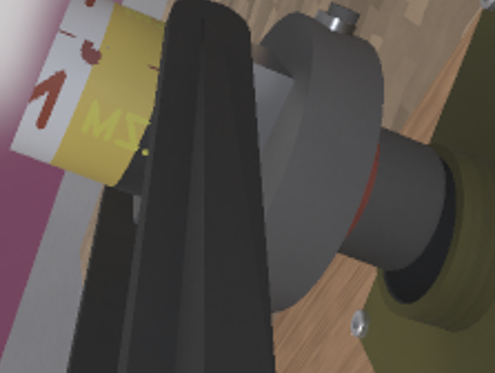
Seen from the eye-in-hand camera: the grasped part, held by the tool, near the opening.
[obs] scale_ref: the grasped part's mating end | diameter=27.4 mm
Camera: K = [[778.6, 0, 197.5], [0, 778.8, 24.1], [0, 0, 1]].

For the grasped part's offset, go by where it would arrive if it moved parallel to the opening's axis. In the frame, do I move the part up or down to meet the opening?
down

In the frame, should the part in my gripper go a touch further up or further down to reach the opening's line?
down

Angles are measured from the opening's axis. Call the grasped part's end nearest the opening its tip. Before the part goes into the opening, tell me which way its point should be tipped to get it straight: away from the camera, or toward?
Toward

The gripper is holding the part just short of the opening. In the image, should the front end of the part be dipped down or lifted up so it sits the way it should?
up

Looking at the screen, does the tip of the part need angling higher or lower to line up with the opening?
Higher
